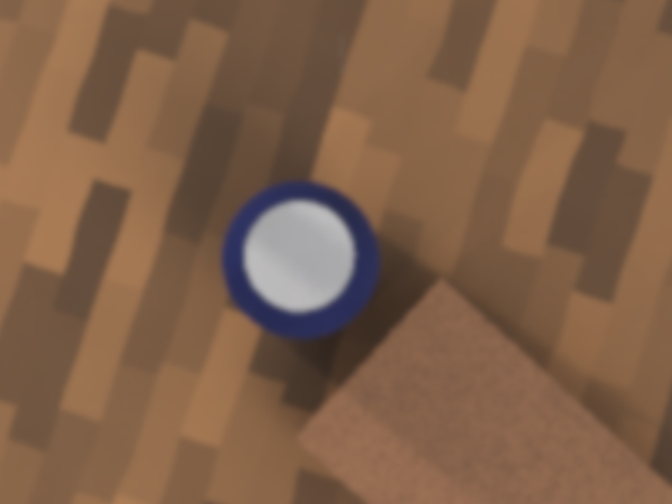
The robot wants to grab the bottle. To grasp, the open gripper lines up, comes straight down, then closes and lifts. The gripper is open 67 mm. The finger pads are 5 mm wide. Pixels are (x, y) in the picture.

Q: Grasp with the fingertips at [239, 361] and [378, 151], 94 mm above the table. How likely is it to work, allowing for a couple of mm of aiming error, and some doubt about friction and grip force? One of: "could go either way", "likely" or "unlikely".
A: likely
